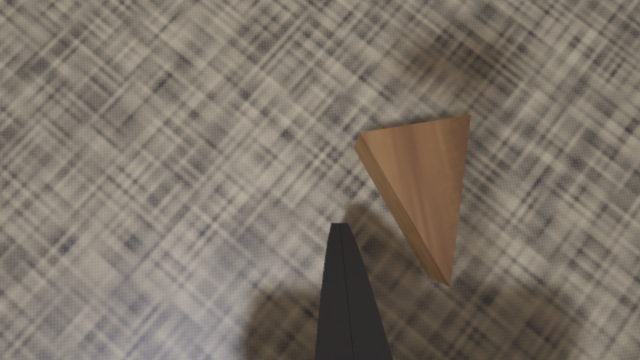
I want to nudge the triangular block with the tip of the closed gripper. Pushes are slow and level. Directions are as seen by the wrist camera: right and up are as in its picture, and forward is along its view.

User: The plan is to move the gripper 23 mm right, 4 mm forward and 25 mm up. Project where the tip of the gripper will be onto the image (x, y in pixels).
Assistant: (396, 165)

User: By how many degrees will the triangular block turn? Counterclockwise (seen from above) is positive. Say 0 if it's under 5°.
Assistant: -21
